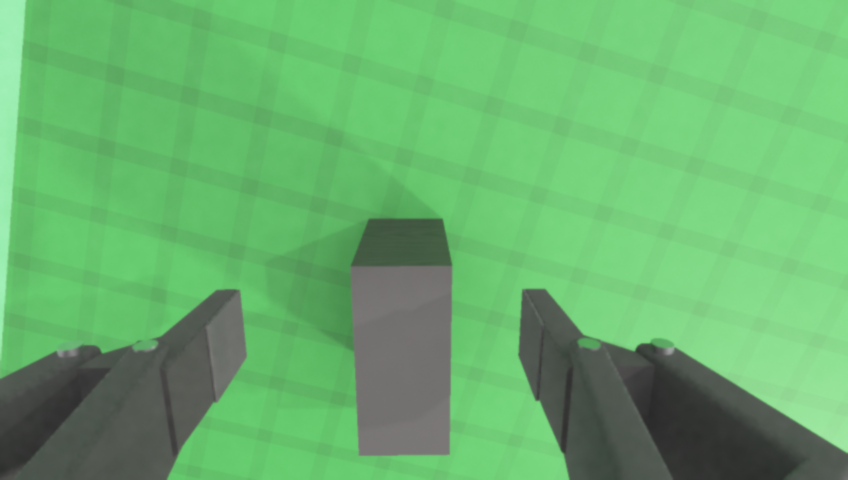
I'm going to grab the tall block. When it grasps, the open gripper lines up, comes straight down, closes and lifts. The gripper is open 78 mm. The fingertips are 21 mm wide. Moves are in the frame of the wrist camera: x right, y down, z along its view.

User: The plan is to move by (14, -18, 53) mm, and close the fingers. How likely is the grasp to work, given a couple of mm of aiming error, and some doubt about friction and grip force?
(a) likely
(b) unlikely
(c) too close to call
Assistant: a

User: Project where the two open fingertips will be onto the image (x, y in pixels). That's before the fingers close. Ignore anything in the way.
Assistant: (327, 255) and (529, 255)

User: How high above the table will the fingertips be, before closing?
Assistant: 26 mm

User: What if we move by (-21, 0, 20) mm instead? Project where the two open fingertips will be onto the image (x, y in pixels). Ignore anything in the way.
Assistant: (199, 313) and (442, 312)

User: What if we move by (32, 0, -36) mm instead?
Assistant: (336, 350) and (699, 349)
